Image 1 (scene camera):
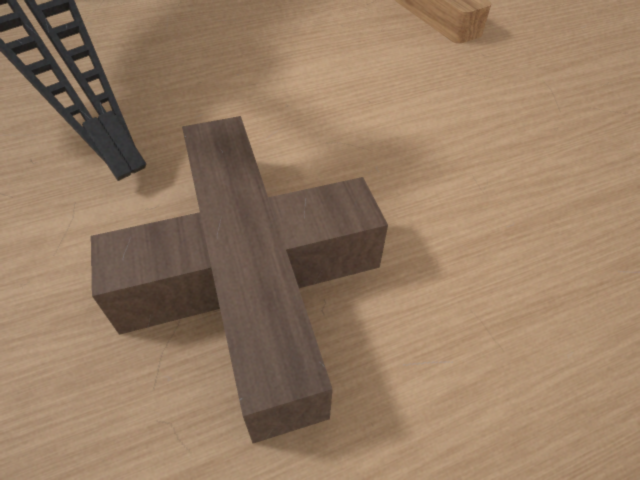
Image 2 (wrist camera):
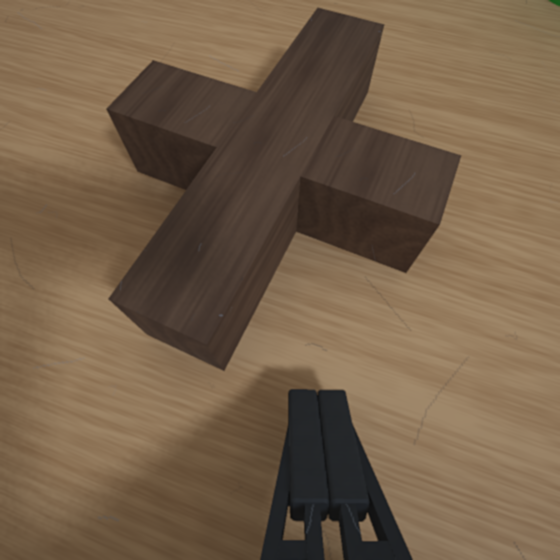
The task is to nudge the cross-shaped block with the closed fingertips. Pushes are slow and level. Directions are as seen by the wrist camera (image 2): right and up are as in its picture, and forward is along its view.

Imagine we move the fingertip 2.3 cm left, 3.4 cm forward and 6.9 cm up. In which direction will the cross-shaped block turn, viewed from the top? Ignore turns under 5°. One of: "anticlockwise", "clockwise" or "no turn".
clockwise

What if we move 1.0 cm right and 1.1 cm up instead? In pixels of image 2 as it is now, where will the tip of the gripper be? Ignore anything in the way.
(352, 356)

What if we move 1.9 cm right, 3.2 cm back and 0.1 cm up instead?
(440, 449)

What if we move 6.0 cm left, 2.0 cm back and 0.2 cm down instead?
(49, 437)
